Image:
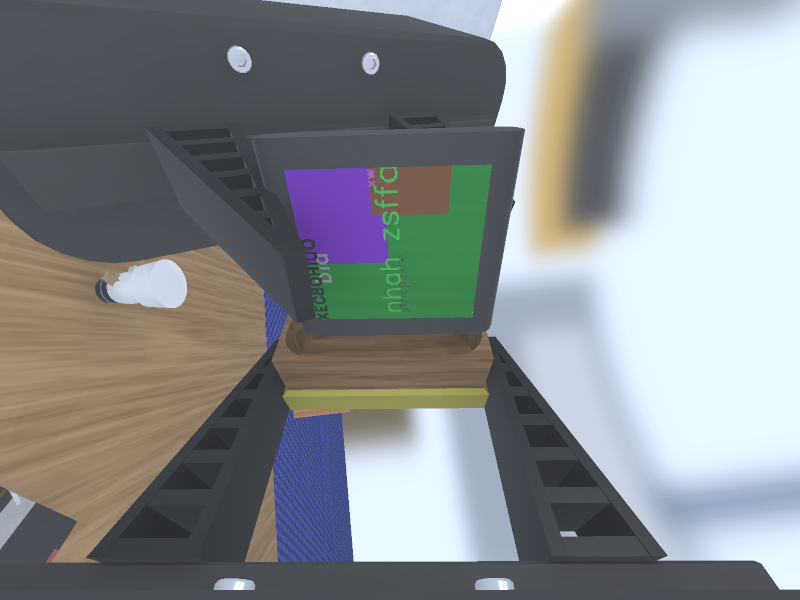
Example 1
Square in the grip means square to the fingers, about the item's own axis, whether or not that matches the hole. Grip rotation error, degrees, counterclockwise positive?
-31°
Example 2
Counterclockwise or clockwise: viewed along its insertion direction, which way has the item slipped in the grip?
It has slipped clockwise in the grip.
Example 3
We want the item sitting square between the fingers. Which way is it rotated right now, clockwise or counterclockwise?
Right now it's rotated clockwise, by 31°.
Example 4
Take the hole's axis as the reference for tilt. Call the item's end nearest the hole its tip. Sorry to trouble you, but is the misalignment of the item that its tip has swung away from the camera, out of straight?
No
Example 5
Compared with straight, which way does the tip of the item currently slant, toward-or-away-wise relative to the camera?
Toward the camera
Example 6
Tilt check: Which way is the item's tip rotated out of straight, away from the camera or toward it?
The tip is rotated 12° toward the camera.
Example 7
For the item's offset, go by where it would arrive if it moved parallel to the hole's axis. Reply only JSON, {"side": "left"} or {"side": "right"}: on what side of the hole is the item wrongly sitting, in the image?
{"side": "right"}
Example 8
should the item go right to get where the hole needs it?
no
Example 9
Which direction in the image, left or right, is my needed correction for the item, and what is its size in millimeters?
Left, 3 mm
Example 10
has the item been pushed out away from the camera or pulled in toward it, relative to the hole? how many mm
pulled in toward the camera, 2 mm
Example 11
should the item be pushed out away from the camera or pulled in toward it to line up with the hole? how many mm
pushed out away from the camera, 2 mm
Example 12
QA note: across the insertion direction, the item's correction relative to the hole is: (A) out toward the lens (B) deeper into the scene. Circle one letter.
B
